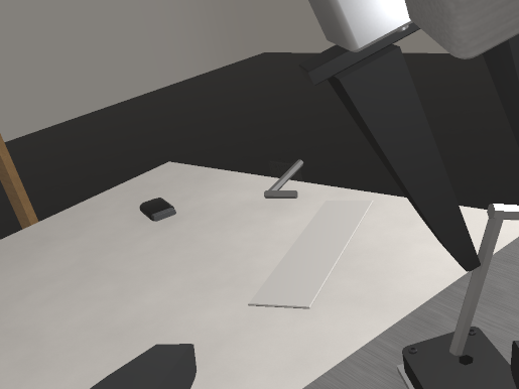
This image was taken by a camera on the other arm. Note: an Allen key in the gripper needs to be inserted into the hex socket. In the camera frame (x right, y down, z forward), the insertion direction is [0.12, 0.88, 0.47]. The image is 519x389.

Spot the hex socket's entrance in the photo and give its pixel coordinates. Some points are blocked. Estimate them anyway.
(465, 359)
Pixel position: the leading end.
(455, 352)
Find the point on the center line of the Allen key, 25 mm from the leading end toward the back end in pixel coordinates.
(467, 311)
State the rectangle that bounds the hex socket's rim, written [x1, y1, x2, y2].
[458, 354, 473, 365]
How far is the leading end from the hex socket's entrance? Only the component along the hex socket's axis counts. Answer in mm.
1.2 mm
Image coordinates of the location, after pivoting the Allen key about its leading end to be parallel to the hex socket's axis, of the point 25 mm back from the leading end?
(452, 312)
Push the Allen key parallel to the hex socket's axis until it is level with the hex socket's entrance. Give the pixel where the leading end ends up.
(455, 354)
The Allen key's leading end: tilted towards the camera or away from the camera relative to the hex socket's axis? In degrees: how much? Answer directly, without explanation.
6° towards
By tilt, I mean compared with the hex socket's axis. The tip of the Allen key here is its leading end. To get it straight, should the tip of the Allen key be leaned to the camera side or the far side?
Lean it 6° to the far side.
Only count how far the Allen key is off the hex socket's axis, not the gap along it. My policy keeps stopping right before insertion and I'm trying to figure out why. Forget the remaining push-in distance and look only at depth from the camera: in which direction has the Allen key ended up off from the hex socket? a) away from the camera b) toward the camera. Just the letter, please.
a
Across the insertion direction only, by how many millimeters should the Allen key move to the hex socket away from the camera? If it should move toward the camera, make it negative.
-4.9 mm
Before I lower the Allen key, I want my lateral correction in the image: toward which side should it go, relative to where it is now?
The right.
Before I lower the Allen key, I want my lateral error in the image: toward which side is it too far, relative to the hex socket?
The left.
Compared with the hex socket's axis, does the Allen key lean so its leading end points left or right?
Left
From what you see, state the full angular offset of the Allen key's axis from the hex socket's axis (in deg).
19
